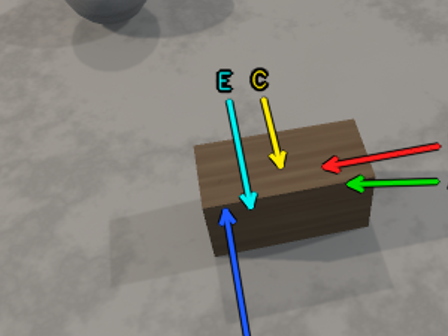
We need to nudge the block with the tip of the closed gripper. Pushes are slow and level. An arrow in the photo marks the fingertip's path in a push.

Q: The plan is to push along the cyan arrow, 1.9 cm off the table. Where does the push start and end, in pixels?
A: From [229, 101] to [250, 206]

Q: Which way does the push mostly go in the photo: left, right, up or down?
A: down

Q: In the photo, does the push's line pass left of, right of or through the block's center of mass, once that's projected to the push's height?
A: Left of it

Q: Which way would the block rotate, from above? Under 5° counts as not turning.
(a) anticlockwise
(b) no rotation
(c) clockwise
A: a
